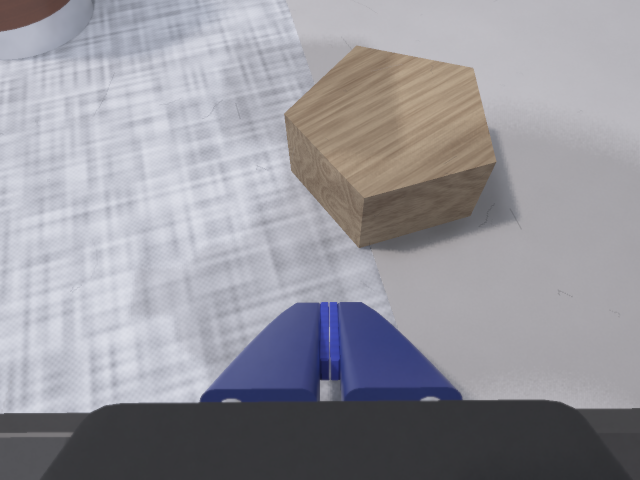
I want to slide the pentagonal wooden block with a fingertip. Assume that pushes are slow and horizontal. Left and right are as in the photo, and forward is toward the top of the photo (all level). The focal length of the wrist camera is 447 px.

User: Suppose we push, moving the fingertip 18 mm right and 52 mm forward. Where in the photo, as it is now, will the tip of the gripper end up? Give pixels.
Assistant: [378, 170]

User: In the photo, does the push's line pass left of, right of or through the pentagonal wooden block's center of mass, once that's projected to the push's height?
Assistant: Through it

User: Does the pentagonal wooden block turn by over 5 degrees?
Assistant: No
